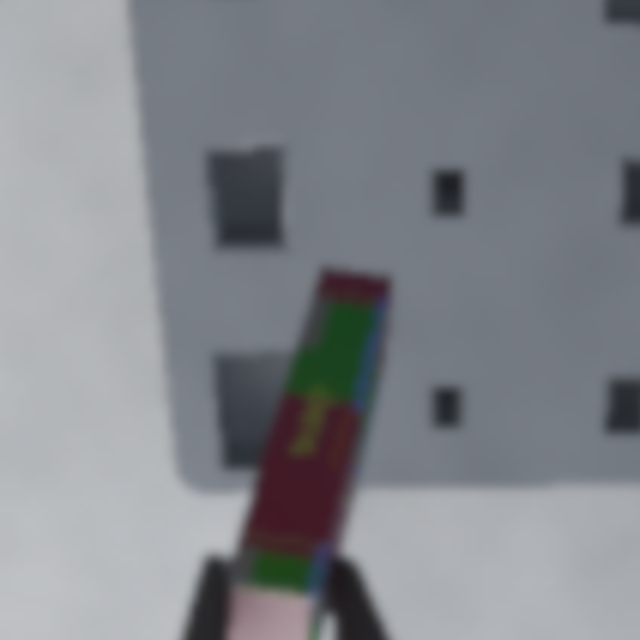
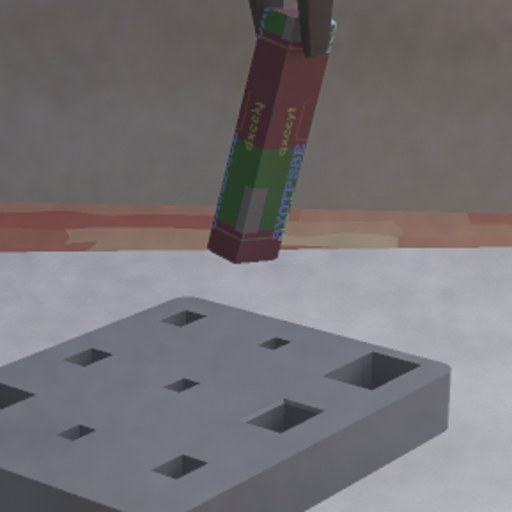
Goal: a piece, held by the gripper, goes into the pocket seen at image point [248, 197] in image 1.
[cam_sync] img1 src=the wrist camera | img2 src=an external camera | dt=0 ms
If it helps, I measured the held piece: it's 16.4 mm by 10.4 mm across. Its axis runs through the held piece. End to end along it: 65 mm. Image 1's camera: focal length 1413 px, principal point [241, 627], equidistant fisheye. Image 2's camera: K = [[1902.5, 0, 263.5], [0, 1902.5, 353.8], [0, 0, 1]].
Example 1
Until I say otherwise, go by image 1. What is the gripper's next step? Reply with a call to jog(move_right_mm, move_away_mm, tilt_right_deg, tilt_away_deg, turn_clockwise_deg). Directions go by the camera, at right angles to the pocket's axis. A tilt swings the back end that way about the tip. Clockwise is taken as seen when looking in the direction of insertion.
jog(-17.3, -2.6, 9, -9, -6)
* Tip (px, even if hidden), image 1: [354, 314]
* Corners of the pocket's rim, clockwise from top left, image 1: [209, 150], [280, 147], [286, 244], [216, 247]
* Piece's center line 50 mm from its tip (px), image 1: [292, 548]
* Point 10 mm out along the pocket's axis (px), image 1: [245, 219]
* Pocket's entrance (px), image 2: [282, 415]
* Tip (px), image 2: [241, 256]
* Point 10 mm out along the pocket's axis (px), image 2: [283, 379]
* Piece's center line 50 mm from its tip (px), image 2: [287, 70]
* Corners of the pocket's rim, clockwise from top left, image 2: [243, 420], [284, 400], [320, 410], [280, 431]
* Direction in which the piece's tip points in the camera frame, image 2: [-0.23, 0.91, 0.33]
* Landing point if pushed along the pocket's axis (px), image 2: [239, 395]
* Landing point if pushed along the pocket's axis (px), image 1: [350, 216]
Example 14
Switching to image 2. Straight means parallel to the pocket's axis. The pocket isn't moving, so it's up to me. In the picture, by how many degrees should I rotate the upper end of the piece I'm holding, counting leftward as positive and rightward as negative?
13°
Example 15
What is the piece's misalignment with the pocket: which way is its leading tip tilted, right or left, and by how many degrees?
Left, 13 degrees
